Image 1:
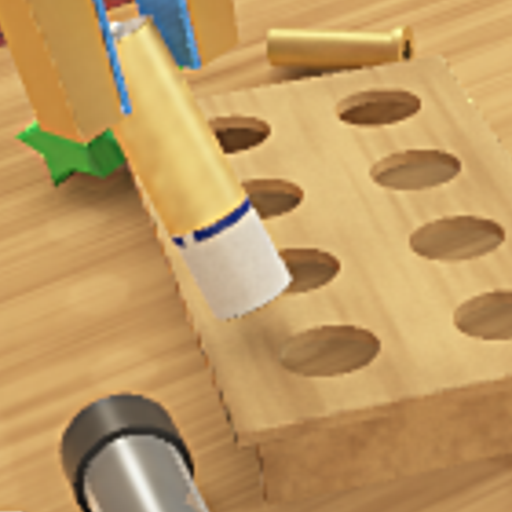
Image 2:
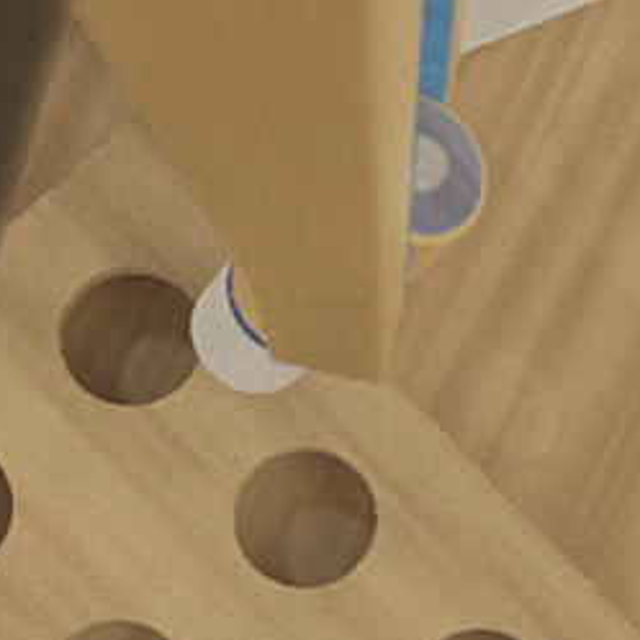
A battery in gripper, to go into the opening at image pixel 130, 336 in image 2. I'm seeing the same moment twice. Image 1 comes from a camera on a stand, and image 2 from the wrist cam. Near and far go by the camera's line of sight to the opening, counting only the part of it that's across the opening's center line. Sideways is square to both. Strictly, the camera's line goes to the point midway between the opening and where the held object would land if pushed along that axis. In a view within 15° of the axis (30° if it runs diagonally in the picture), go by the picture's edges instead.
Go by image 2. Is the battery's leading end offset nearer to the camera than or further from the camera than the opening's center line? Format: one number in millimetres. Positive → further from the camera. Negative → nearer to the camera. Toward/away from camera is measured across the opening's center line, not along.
-8
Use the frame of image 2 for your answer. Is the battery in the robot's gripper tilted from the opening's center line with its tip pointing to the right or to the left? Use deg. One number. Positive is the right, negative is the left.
-21
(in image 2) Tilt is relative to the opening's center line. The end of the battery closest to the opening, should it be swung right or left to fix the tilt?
It should be swung right.
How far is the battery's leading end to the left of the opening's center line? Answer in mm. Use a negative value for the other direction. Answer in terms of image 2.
-13
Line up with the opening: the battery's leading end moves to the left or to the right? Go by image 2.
Left
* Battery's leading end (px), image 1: x=253, y=298
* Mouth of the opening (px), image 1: x=328, y=350
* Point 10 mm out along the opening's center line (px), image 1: x=322, y=298
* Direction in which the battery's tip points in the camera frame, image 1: [0.41, 0.84, 0.36]
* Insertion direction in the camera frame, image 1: [0.05, 0.86, 0.51]
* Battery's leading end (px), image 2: x=250, y=335
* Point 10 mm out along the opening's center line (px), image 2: x=116, y=311
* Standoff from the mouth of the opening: 6 mm
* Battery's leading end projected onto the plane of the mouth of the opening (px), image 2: x=255, y=349
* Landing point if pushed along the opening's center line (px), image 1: x=258, y=331
